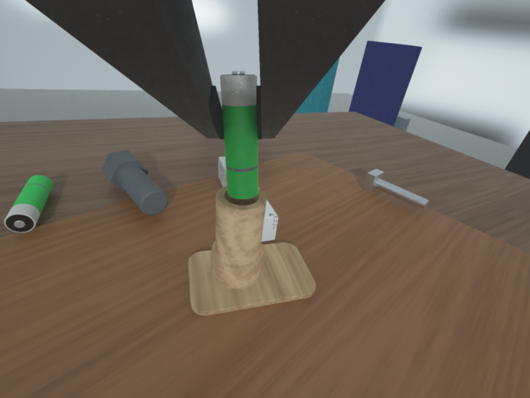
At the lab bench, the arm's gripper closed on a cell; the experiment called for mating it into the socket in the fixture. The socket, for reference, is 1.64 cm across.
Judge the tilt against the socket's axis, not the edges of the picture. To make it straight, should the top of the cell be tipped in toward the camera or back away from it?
It should be tipped 6 degrees in toward the camera.
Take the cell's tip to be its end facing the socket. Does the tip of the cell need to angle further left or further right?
Further left
